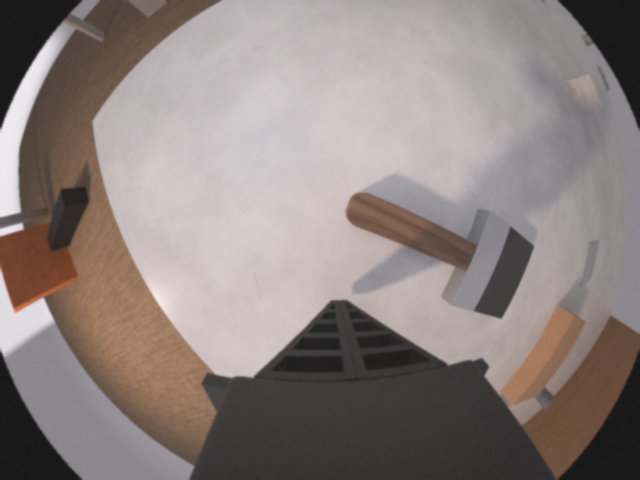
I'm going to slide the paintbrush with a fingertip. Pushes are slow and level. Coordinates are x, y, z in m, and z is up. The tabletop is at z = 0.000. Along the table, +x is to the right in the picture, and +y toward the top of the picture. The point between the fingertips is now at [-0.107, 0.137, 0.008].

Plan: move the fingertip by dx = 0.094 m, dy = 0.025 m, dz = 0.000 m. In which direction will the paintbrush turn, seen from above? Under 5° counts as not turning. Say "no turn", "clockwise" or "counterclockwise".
no turn

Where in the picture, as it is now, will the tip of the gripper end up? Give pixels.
[476, 261]
